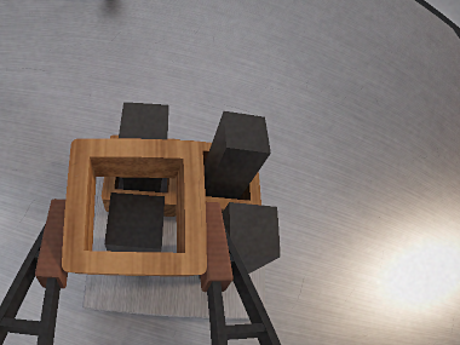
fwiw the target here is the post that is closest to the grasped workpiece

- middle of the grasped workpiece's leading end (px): (135, 216)
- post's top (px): (135, 219)
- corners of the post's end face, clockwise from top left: (110, 192), (164, 196), (161, 249), (104, 244)
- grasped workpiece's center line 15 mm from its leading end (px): (135, 205)
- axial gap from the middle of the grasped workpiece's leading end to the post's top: 4.2 mm
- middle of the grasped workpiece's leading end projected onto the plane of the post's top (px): (135, 220)
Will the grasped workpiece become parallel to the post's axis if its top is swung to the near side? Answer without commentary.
no
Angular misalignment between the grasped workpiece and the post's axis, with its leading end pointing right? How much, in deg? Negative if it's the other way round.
-1
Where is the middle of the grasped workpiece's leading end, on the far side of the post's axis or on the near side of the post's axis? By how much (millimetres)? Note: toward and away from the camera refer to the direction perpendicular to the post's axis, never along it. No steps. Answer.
near side, 0.2 mm
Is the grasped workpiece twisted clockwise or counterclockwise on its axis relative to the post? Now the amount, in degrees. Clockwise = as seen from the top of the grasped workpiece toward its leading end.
counterclockwise, 4 degrees
